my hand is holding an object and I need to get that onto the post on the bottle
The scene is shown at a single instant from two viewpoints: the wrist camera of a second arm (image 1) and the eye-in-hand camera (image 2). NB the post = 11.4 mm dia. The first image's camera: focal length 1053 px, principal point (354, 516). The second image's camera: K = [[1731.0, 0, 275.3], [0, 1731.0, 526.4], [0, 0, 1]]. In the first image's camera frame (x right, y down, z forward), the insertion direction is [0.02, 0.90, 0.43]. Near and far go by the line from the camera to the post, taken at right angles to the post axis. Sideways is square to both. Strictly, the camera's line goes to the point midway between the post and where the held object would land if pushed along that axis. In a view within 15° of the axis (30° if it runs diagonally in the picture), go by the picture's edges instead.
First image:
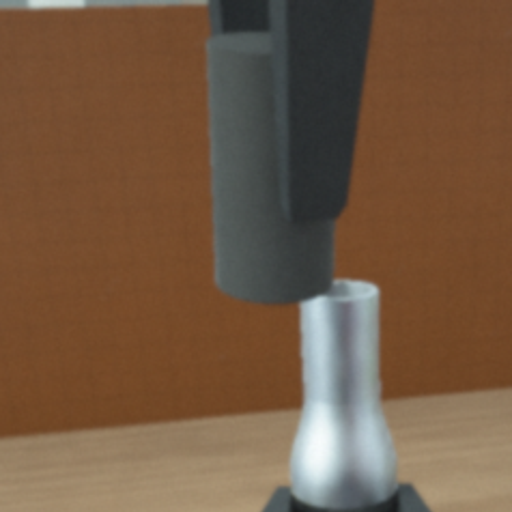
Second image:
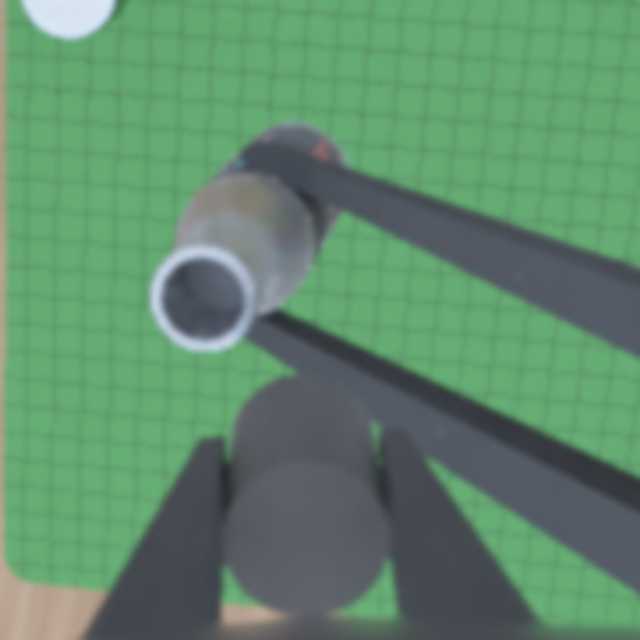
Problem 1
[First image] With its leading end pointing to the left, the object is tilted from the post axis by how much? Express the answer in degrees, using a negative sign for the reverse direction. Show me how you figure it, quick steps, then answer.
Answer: Leading end at (274, 283)
20 mm back along its center line: (273, 123)
If it were straight, that would be at (266, 119)
The difference has a component of 8.3 px to the right
At about 8.29 px/mm, that's 8.3 / 8.29 = 1.0 mm
Its rear end leans asin(1.0 / 20) = 3° that way, so its leading end points to the left
Answer: 3
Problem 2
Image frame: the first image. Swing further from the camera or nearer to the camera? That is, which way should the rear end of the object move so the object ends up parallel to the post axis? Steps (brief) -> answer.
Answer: If it were straight, the object would be seen about 77° from end-on
It's seen about 70° from end-on
Its rear end leans 77 - 70 = 7° nearer to the camera, so its leading end points further from the camera
Answer: Further
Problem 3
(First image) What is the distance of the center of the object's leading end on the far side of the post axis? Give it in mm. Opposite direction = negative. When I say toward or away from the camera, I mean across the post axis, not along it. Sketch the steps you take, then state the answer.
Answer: The first image: leading end at (274, 283), post at (339, 289)
The second image: leading end at (302, 442), post at (202, 299)
Let g be the gap along the axis, d the offset away from the first image's camera, and s the offset to the right in the first image
s ≈ -8.8 mm
In the first image it looks 1.0 mm out along the axis: 0.97 g + 0.23 d + 0.01 s = 1.0
In the second image it looks 17.5 mm across the axis (right is positive): -0.96 d - 0.27 s = 17.5
Solving: g = 4.9 mm, d = -15.8 mm
Answer: -15.8
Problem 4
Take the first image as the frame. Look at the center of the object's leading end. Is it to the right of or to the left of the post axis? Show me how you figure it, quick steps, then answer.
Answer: Leading end at (274, 283), post at (339, 289)
Gap along the axis ≈ 4.9 mm
Pushed straight on, it lands at (276, 320)
Its miss has a component of 63.2 px to the left
Scale that way ≈ 7.2 px/mm
Offset = 63.2 / 7.2 = 8.8 mm
Answer: Left
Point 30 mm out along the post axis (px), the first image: (332, 66)
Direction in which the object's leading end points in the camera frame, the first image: [-0.04, 0.84, 0.54]
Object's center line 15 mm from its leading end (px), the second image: (304, 489)
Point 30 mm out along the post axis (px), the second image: (144, 376)
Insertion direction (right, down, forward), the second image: [0.14, -0.35, 0.93]
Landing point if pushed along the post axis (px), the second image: (308, 428)
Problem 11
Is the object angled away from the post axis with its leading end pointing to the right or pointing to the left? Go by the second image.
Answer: Left
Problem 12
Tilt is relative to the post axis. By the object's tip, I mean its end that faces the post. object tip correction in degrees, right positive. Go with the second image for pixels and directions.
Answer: 7
